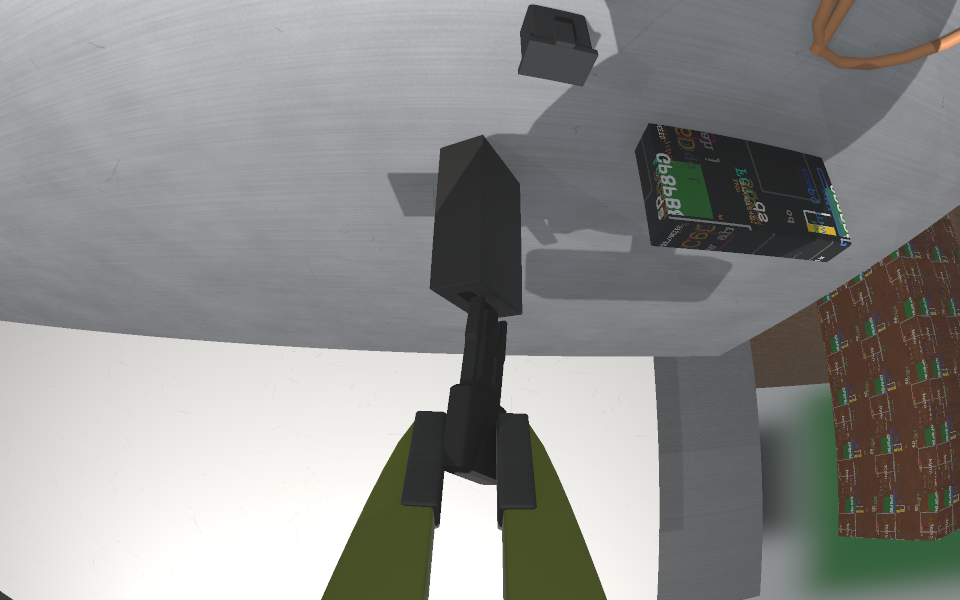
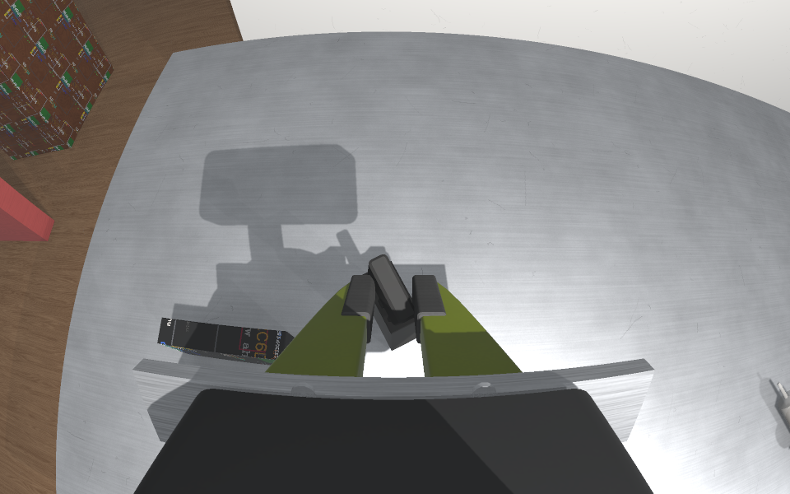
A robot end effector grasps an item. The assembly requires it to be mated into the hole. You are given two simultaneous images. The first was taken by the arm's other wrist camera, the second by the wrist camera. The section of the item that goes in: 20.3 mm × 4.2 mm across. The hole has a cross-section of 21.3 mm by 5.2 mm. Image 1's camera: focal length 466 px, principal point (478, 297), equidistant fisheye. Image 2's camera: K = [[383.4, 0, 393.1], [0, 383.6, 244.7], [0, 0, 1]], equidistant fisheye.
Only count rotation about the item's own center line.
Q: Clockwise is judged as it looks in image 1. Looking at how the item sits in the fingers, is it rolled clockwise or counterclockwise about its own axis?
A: counterclockwise
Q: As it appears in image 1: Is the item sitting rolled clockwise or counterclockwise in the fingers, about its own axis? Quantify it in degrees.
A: 28 degrees counterclockwise
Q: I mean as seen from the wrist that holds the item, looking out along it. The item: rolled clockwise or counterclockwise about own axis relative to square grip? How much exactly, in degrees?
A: 28 degrees counterclockwise
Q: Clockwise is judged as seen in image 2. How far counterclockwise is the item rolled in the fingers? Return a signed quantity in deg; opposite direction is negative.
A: 28
